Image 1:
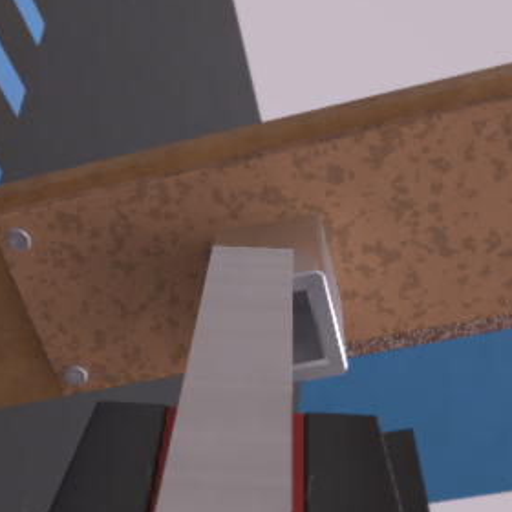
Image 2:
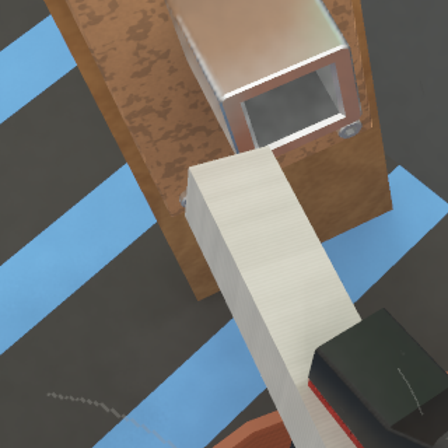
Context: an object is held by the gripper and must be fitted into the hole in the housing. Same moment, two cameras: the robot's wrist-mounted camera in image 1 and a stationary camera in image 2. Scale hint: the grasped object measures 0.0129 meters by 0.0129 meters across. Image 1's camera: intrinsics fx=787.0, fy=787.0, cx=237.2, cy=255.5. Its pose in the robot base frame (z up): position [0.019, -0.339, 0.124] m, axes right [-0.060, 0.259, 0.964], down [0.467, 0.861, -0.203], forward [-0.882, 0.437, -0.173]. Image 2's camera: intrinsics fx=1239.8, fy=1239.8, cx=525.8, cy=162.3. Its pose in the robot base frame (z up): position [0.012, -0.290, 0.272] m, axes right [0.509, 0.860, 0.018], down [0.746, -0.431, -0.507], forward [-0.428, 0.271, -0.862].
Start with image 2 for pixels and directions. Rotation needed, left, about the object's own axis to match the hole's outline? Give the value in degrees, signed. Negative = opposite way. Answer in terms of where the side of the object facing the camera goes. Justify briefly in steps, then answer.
Across its tip, its midline runs from (186, 192) to (264, 170)
Matched to the hole, that would run from (187, 198) to (264, 163)
So it's rolled about 16° right
Final answer: 16
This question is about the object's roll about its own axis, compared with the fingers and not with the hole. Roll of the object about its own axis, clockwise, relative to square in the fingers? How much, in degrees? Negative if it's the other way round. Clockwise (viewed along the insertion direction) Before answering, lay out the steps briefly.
Across its tip, its midline runs from (186, 192) to (264, 170)
Square in the fingers, that would run from (186, 192) to (264, 170)
So it's rolled about 0°
Final answer: 0
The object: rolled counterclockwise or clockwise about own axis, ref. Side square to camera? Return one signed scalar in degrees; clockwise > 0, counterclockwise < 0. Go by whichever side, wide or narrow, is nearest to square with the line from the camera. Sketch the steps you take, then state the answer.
Across its tip, its midline runs from (186, 192) to (264, 170)
Square to the camera, that would run from (188, 199) to (264, 162)
So it's rolled about 19° clockwise
Final answer: 19
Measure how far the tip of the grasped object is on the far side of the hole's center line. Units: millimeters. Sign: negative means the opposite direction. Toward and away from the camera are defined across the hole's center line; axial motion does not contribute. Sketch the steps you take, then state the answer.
Image 2: tip at (226, 180), hole at (295, 110)
Image 1: tip at (252, 282), hole at (275, 335)
Let g be the gap along the axis, d the offset away from image 2's camera, and s the offset to the right in image 2
s ≈ -14.7 mm
In image 2 it looks 4.7 mm out along the axis: 0.84 g + 0.55 d + 0.02 s = 4.7
In image 1 it looks -4.2 mm across the axis (right is positive): -0.93 d + 0.36 s = -4.2
Solving: g = 6.7 mm, d = -1.2 mm
Final answer: -1.2
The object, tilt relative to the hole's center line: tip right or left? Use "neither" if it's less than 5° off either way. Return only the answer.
neither
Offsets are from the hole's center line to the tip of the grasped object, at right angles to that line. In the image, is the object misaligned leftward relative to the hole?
Yes
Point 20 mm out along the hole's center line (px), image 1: (272, 403)
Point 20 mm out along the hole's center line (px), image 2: (348, 205)
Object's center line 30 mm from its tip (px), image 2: (305, 337)
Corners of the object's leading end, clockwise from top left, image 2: (188, 167), (268, 145), (261, 193), (184, 215)
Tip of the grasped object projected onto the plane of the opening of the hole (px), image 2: (210, 148)
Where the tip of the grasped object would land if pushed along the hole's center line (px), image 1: (254, 263)
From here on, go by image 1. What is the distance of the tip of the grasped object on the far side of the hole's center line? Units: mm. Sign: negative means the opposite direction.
-14.0
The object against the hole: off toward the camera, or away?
toward the camera
